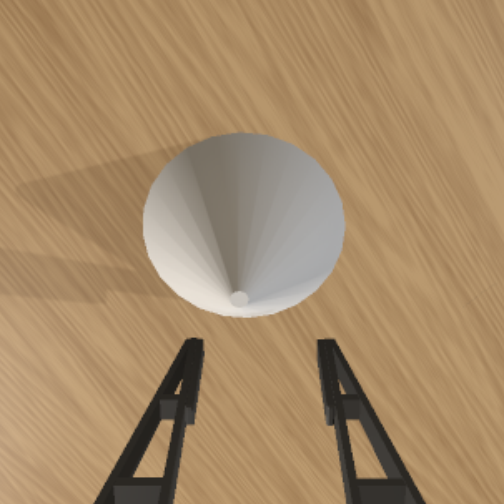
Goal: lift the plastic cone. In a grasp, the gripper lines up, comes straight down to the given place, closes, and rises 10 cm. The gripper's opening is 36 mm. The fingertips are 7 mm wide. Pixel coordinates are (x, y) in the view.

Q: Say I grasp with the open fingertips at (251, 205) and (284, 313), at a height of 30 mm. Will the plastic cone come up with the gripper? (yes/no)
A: no
